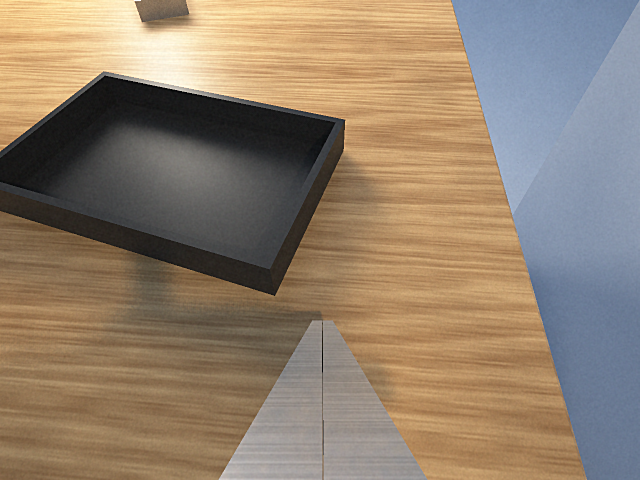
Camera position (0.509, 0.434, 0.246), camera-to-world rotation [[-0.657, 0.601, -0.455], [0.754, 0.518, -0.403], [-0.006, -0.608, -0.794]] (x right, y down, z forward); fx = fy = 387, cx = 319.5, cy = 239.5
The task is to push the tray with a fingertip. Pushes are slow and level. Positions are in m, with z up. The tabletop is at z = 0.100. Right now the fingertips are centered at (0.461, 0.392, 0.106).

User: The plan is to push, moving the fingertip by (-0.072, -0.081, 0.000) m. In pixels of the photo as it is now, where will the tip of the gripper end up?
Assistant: (296, 148)

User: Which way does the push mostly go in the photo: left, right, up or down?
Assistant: up

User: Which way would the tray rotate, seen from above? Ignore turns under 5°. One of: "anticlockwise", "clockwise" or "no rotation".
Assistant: anticlockwise
